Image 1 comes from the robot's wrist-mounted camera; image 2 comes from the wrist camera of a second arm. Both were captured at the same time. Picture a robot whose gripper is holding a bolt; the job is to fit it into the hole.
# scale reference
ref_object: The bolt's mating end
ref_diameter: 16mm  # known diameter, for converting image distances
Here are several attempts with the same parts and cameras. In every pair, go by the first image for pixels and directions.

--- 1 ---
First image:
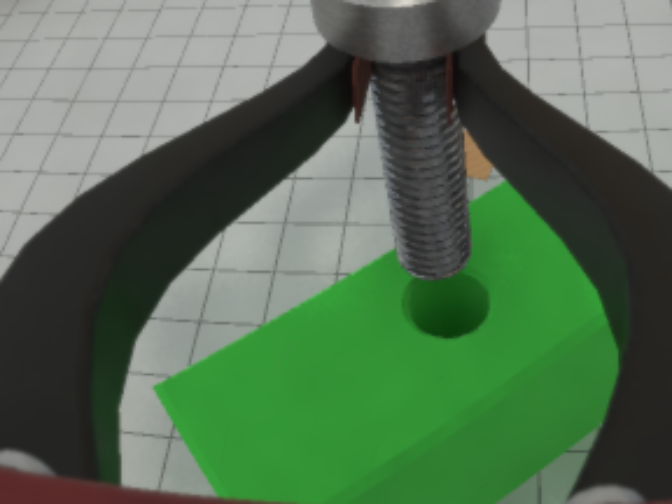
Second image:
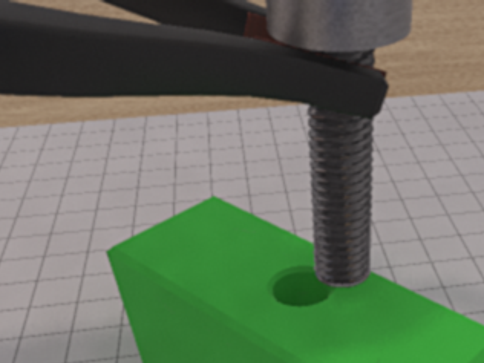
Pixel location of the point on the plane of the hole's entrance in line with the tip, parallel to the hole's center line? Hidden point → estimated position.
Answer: [434, 253]

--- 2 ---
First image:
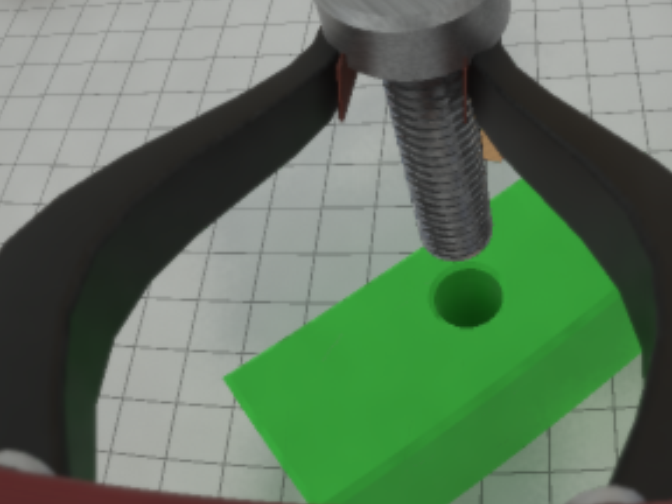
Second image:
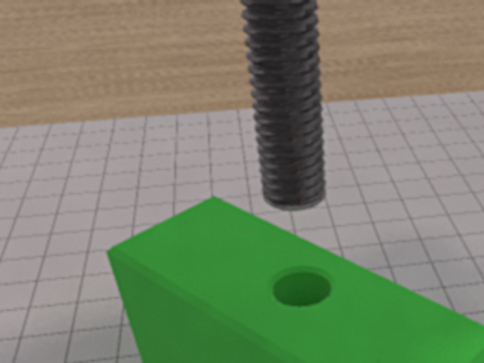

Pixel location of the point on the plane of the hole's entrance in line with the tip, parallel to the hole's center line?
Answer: [468, 294]

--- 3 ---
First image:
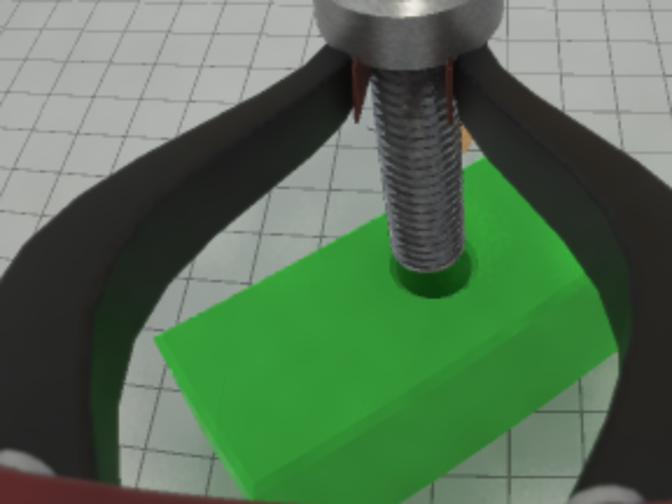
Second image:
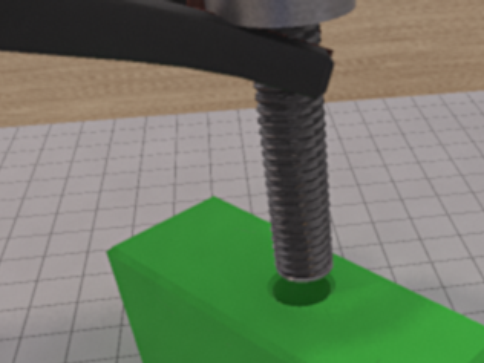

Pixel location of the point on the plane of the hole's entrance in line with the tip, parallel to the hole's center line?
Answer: [428, 258]

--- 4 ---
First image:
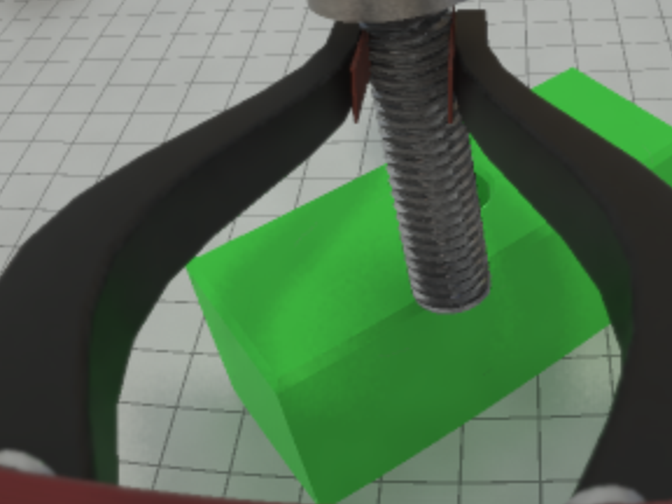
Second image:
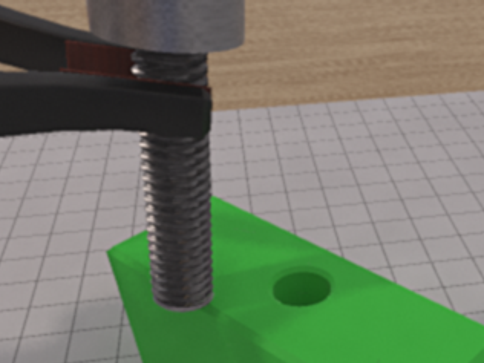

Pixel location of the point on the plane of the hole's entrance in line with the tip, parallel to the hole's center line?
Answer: [452, 295]

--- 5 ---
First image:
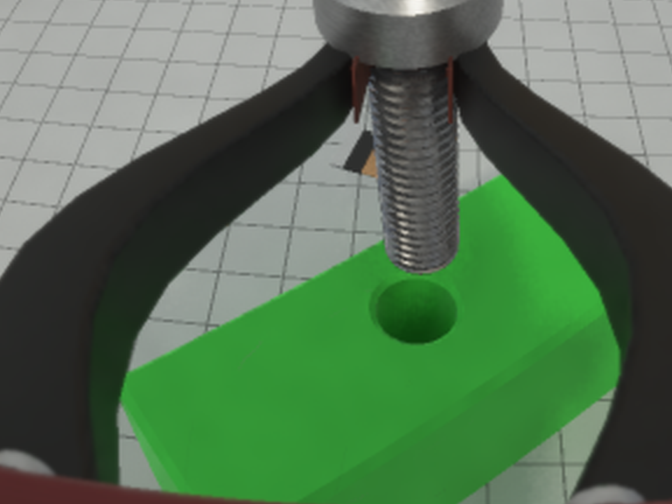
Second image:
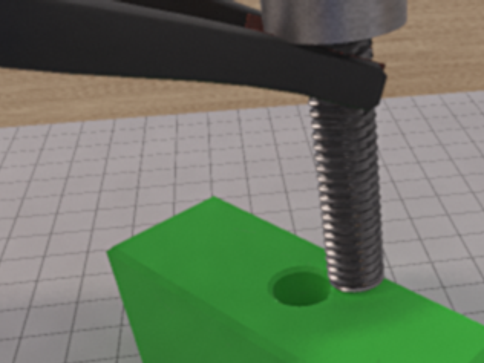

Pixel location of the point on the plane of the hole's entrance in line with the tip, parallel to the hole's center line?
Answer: [421, 248]
